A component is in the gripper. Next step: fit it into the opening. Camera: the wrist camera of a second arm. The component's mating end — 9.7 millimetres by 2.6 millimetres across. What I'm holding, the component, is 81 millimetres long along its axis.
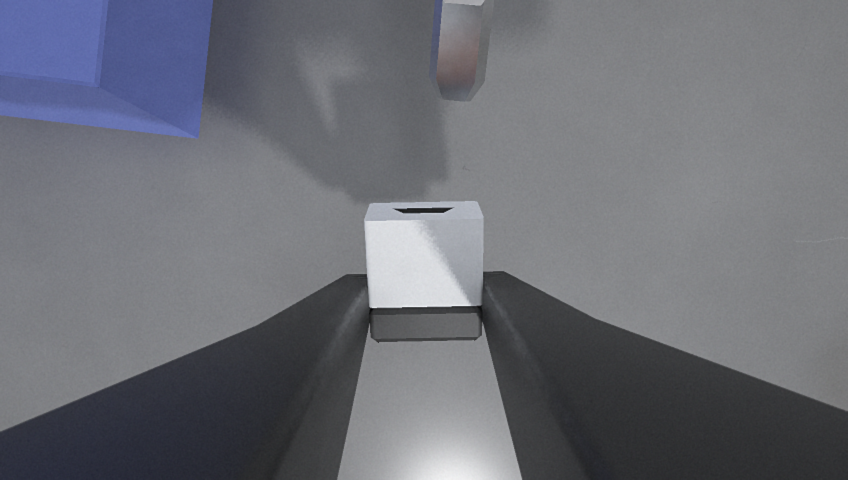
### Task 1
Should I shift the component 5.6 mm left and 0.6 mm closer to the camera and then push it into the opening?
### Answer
No. Tilt the component's rear end 6° left and 4° farther from the camera, pivoting on its tip. Turn it 8° counterclockwise, as seen from its rear end. Then make that move, and push it straight in.
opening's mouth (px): (423, 210)
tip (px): (454, 100)
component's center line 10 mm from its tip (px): (460, 38)
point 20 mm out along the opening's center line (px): (421, 97)
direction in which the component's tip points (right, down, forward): [-0.08, 0.93, 0.37]
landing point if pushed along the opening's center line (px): (454, 209)
